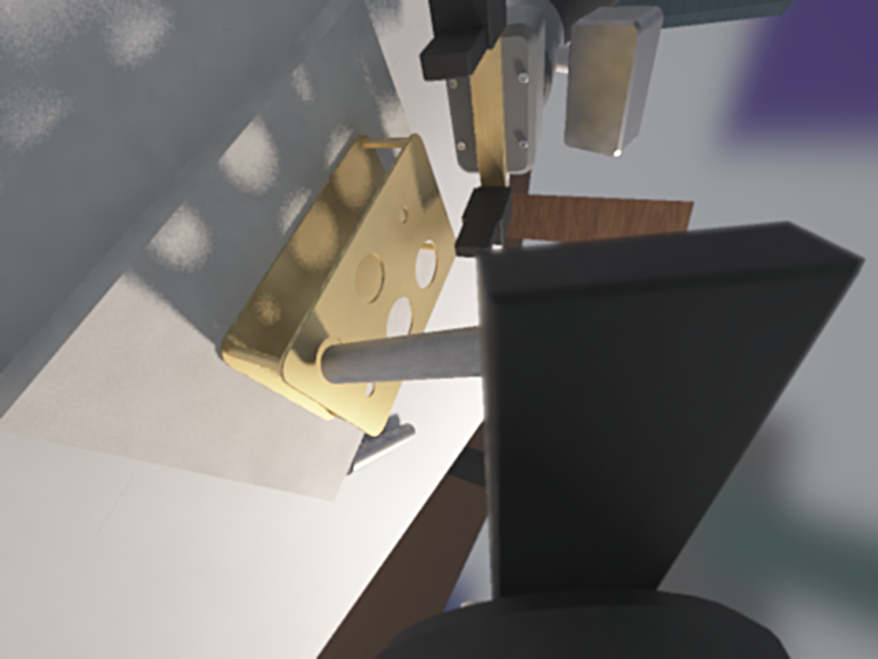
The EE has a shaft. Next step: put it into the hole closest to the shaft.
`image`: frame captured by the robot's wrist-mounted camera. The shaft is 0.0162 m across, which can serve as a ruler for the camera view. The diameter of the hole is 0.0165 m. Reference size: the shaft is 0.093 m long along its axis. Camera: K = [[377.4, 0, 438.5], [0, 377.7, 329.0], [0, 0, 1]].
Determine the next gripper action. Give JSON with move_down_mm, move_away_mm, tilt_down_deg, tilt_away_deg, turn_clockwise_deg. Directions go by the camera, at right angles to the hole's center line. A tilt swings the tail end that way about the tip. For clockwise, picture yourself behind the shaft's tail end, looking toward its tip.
{"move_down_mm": -3.2, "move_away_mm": 1.1, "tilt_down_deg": 14, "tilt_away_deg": 13, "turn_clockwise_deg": 0}

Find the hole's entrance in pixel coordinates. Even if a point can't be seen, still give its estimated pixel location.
(330,355)

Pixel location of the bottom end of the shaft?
(333,364)

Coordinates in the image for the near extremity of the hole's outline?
(318,351)

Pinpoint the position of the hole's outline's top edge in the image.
(336,336)

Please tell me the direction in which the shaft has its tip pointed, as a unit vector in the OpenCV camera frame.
[-0.83, 0.11, 0.54]

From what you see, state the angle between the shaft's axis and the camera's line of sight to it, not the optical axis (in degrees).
41 deg

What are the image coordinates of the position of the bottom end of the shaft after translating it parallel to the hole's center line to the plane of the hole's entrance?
(326,362)

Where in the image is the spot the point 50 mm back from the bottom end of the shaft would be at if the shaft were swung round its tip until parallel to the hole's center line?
(444,396)
